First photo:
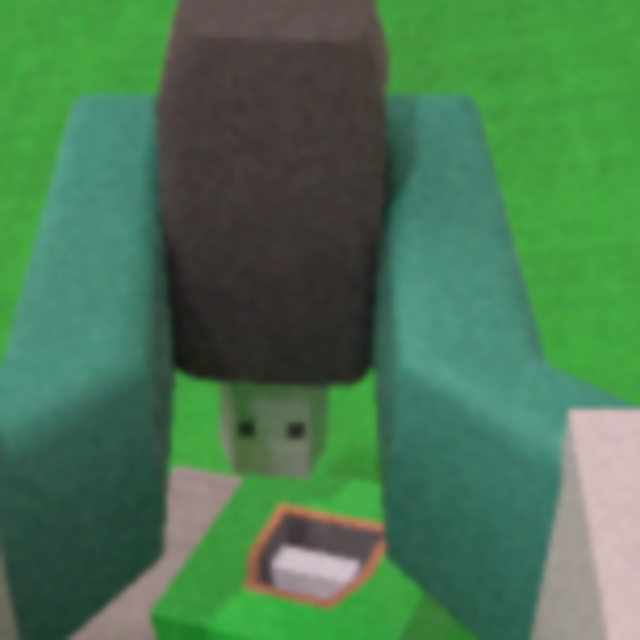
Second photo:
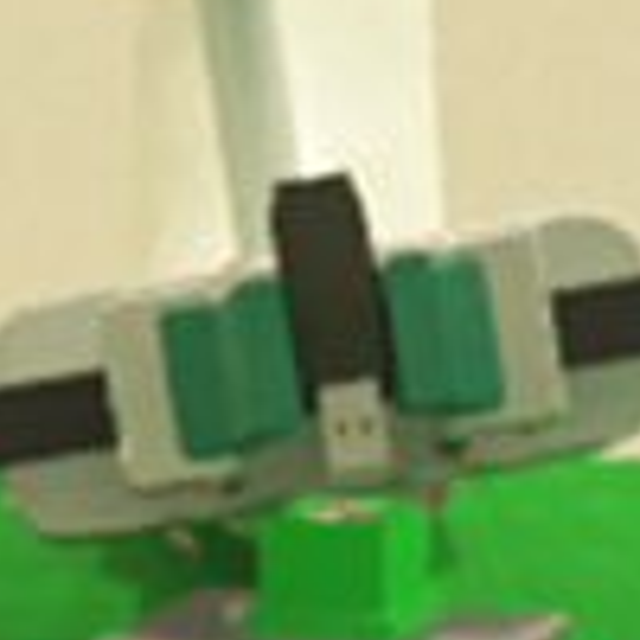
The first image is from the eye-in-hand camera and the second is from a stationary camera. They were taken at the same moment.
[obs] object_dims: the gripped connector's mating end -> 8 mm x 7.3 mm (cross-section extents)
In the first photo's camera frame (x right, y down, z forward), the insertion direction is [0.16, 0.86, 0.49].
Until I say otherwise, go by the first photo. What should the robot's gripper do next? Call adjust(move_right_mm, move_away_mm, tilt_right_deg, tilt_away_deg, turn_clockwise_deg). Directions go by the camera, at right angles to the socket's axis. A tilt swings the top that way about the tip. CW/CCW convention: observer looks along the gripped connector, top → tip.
adjust(1.2, -6.1, -7, 14, 21)
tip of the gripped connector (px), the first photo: [274, 439]
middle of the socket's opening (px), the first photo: [313, 556]
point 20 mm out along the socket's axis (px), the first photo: [271, 336]
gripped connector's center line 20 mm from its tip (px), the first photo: [274, 252]
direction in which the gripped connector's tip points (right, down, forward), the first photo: [0.00, 0.73, 0.68]
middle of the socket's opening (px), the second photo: [344, 509]
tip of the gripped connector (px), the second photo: [361, 469]
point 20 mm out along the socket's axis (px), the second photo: [344, 368]
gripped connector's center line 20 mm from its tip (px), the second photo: [337, 327]
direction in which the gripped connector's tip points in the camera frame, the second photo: [0.17, 0.99, 0.00]
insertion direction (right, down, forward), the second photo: [0.01, 0.97, 0.23]
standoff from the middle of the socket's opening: 7 mm
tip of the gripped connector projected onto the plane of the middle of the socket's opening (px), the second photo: [361, 517]
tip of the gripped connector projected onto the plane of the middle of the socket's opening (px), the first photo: [287, 507]

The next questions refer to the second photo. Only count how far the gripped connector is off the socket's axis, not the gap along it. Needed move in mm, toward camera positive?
-6 mm

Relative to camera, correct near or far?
Far

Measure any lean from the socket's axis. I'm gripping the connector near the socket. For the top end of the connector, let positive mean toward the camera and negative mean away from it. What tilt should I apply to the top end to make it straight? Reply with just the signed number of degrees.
12.7
